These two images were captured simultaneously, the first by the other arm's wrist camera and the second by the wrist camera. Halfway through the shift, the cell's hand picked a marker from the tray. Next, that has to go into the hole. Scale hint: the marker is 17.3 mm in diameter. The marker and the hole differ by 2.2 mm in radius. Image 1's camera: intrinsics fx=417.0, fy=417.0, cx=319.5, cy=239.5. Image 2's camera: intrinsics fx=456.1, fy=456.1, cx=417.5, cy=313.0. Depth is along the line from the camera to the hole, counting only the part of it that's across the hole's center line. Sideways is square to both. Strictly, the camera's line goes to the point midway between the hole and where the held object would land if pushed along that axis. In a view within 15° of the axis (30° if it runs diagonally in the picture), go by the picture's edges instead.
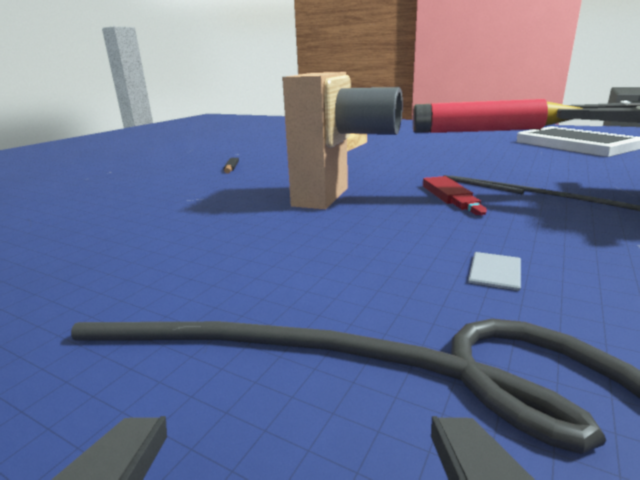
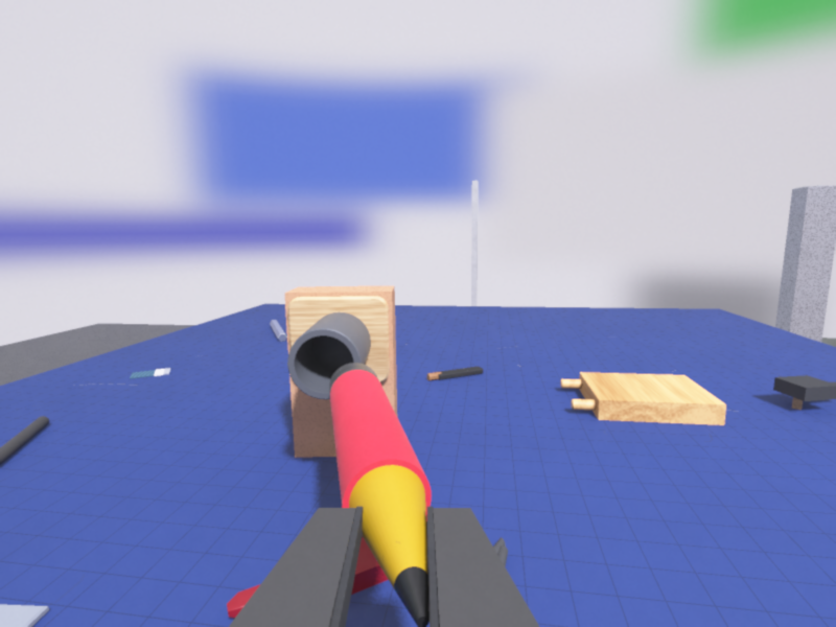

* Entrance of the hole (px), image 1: (398, 111)
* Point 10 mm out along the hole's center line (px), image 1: (415, 111)
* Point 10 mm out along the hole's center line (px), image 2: (318, 373)
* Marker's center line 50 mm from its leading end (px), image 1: (500, 116)
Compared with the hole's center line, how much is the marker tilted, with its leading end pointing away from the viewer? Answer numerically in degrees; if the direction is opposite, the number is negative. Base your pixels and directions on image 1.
-13
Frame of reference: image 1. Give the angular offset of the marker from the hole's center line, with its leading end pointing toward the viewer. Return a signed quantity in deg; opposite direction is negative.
+13
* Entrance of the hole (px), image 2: (324, 364)
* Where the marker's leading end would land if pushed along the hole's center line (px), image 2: (356, 379)
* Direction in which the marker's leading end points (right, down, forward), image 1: [-0.99, 0.00, 0.14]
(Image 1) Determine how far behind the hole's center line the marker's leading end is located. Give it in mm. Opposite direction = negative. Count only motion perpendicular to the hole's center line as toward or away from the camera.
+12.2
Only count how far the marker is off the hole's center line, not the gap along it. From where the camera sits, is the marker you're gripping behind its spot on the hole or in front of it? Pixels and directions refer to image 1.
Behind
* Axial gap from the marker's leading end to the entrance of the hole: 7.2 mm
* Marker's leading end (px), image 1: (413, 119)
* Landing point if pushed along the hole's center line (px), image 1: (401, 119)
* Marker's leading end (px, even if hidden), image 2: (354, 386)
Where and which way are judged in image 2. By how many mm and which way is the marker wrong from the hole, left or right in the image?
12.9 mm right
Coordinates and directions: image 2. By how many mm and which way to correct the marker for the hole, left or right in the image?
12.9 mm left
